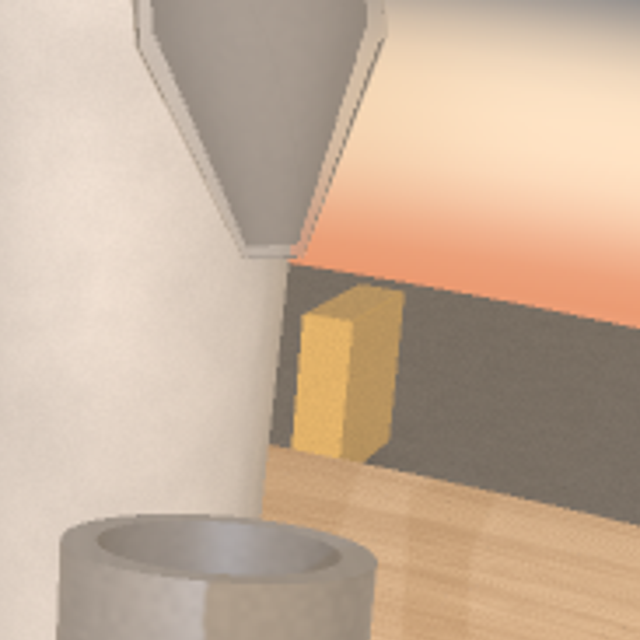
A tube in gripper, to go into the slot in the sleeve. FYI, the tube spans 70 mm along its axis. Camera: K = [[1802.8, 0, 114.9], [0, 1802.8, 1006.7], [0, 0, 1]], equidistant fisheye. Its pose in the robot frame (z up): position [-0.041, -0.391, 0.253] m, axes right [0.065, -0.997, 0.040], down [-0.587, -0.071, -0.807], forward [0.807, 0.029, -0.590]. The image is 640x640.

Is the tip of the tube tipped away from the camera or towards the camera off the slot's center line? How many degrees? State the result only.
0°
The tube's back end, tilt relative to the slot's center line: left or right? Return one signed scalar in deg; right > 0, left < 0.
-7
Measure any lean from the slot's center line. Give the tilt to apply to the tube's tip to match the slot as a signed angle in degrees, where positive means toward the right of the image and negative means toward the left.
-7°
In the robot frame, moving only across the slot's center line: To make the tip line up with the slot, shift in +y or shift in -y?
+y
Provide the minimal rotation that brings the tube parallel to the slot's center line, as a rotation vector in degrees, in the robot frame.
[7, 0, -1]
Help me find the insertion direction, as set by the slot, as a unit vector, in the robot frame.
[-0.16, 0.00, -0.99]
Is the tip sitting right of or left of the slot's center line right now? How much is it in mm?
Right, 2 mm
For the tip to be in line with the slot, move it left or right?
Left
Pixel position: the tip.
(272,257)
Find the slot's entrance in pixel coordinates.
(219,546)
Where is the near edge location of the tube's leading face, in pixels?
(272,259)
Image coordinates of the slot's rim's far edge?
(221,522)
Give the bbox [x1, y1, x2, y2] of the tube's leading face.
[241, 256, 303, 259]
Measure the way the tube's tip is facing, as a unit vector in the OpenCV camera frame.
[0.06, 0.89, 0.44]
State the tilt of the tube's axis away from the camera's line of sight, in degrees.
87°
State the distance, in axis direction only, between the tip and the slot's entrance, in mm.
18 mm
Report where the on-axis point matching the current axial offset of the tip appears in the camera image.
(238,254)
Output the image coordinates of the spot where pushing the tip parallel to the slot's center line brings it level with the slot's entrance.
(251,552)
